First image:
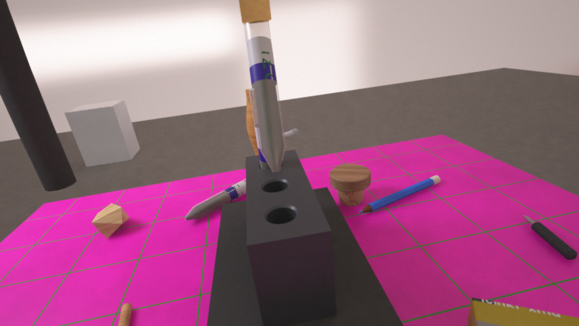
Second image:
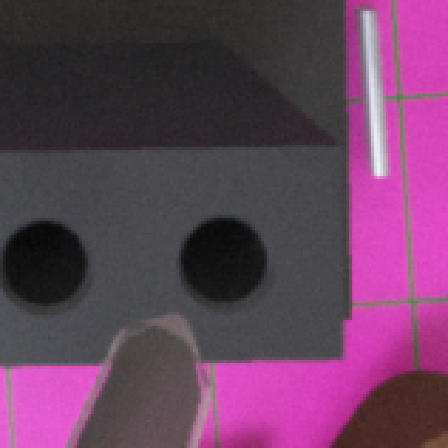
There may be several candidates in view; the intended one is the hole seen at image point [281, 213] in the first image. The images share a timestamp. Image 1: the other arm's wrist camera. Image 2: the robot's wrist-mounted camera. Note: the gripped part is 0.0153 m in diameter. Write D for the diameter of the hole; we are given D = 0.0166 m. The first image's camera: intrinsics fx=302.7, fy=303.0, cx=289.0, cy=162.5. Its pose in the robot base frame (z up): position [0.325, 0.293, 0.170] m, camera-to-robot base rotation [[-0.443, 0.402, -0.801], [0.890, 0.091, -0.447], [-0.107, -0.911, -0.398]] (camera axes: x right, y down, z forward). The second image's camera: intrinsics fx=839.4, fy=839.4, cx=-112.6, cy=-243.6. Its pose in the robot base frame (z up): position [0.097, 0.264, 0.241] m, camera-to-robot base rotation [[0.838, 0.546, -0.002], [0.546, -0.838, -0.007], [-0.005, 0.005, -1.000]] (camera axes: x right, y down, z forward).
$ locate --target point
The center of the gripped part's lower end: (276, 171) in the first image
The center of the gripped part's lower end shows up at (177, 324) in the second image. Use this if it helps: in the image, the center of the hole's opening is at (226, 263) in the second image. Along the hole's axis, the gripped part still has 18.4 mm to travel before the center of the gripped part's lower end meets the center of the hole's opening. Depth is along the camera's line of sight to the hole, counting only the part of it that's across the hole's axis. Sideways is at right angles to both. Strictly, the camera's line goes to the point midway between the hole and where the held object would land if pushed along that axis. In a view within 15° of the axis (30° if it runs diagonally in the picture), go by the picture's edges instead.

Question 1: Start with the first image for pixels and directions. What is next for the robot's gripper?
Swing the gripped part's rear end 30° nearer to the camera, pivoting on its tip. Move the gripped part 15.7 mm nearer to the camera. Then slide it straight in.
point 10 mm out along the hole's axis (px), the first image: (278, 198)
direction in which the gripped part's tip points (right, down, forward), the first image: [0.14, 0.98, -0.12]
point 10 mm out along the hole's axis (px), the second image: (248, 297)
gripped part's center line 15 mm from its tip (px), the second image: (157, 380)
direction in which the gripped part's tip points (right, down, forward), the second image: [0.51, 0.01, 0.86]
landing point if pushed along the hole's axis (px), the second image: (145, 259)
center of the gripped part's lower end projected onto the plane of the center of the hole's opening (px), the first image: (279, 199)
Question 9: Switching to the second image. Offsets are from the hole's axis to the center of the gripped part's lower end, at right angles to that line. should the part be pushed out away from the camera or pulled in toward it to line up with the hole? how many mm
pushed out away from the camera, 8.5 mm
